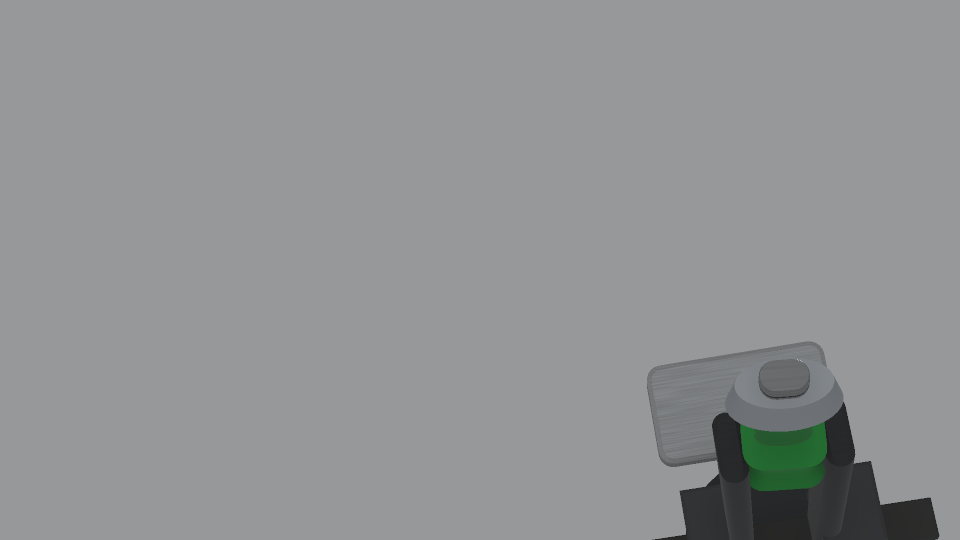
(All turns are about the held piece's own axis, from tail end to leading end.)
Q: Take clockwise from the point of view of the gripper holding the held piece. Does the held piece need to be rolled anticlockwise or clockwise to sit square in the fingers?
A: clockwise

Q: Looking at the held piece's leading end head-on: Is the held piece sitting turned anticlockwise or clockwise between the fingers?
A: clockwise
